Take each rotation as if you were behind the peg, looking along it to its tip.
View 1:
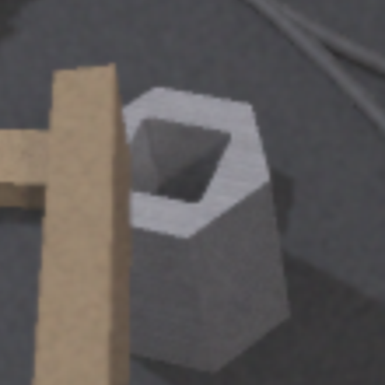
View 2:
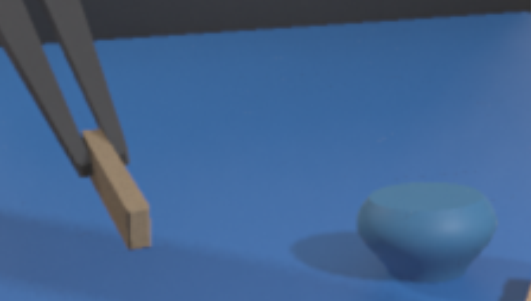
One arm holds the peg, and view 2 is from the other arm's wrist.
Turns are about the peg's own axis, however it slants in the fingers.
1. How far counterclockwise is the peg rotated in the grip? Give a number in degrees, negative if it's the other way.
+10.5
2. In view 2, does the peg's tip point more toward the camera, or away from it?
toward
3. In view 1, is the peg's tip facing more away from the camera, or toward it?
away
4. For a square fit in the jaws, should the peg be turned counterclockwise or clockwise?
clockwise
